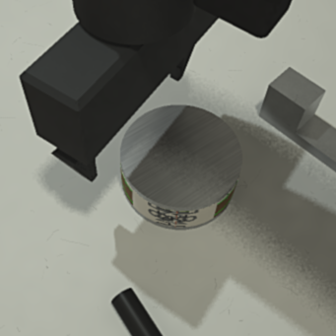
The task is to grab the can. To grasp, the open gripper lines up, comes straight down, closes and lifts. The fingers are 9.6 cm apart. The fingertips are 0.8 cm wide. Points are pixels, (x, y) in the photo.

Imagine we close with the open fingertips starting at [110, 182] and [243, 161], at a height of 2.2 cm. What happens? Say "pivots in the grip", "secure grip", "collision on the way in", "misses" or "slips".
secure grip
